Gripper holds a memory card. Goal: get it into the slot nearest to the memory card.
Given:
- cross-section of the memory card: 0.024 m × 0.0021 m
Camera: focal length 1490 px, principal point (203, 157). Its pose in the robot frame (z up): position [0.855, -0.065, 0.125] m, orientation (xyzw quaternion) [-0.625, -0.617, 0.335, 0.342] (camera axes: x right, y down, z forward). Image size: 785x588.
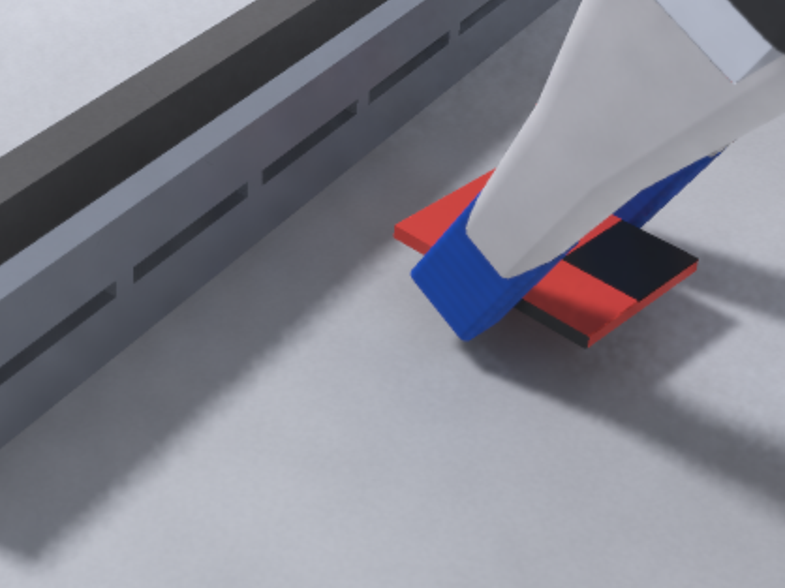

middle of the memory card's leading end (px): (450, 197)
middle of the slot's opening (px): (311, 141)
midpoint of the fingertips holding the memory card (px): (531, 248)
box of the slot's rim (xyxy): [261, 99, 357, 186]
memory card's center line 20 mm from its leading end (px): (567, 260)
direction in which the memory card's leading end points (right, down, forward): [-0.66, -0.40, 0.63]

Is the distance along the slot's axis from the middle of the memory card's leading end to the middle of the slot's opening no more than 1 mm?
no
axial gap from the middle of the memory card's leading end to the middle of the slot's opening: 20.6 mm
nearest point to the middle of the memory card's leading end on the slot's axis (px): (436, 190)
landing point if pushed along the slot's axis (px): (327, 149)
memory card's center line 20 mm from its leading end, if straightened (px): (582, 249)

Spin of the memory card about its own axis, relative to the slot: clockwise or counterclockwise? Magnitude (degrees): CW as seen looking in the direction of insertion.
0°

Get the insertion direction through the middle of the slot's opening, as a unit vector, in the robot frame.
[-0.62, -0.79, 0.00]

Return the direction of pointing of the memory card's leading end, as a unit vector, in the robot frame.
[-0.76, -0.65, -0.01]

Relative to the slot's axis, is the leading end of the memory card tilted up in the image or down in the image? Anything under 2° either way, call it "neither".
up

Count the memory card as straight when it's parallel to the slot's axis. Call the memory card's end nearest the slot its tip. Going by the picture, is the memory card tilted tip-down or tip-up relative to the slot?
tip-up

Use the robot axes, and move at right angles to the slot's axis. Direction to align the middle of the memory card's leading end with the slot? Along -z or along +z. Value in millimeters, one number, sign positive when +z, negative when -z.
+3.8

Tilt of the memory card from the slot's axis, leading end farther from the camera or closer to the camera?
farther

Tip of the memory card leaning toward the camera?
No

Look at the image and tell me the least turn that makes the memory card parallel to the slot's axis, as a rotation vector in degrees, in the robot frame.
[0, 0, 11]

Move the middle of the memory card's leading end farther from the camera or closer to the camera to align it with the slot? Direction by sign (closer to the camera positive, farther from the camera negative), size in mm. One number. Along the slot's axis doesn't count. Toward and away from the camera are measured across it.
+6.0
